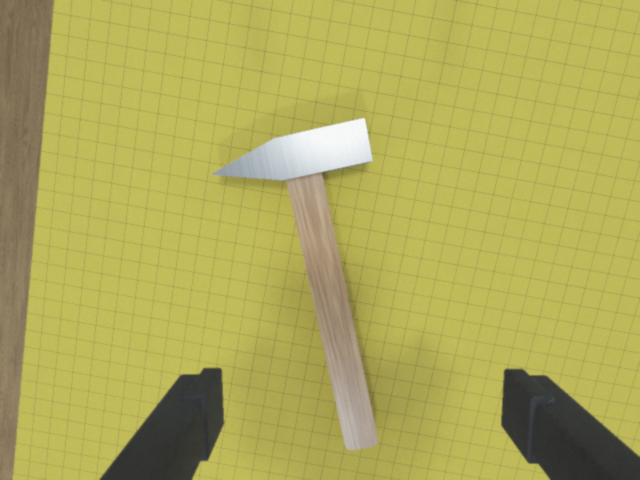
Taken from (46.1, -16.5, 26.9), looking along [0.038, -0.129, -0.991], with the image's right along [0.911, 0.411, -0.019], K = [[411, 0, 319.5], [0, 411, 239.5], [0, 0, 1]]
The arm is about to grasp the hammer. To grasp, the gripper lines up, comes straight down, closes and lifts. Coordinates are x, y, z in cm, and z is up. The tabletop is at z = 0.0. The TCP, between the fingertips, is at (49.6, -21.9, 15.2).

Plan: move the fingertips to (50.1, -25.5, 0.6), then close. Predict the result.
It swings in the fingers, since they grip too far from its center of mass.

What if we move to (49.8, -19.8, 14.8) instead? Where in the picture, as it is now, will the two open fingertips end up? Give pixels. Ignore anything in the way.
(258, 335) and (533, 335)

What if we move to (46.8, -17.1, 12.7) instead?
(220, 209) and (464, 208)

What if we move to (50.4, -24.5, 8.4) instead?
(253, 376) and (430, 377)

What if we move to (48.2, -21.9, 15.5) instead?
(176, 382) and (462, 383)

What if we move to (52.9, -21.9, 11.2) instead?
(323, 378) and (533, 378)

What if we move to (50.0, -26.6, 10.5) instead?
(217, 436) and (411, 437)

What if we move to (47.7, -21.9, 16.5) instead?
(145, 391) and (456, 393)

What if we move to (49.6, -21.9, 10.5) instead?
(251, 339) and (454, 339)
